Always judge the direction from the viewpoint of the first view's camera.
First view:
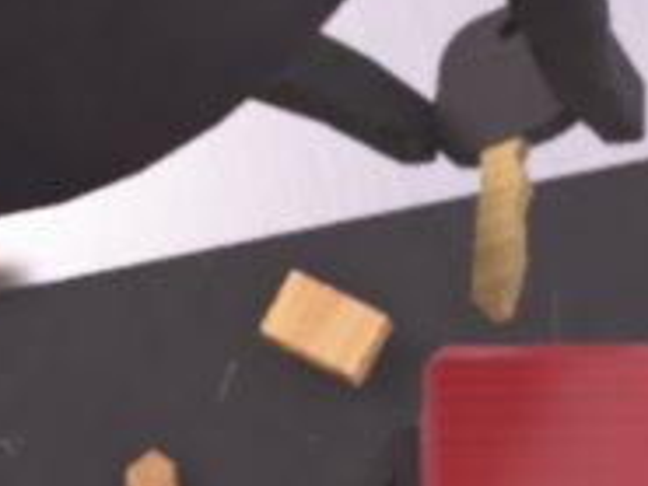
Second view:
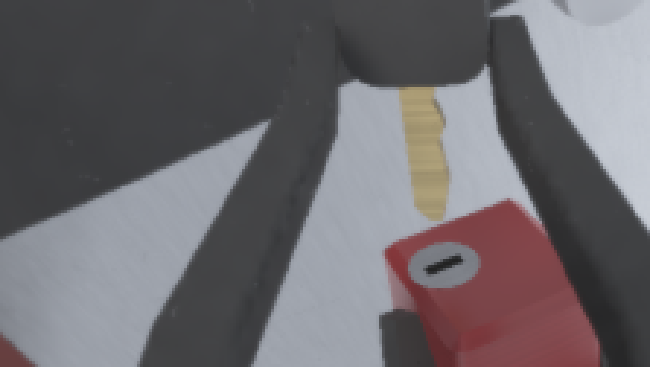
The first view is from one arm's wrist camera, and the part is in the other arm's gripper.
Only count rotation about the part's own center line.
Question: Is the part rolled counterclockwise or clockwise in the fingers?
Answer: counterclockwise
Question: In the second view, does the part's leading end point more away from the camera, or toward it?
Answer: away
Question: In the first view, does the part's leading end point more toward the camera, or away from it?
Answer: toward
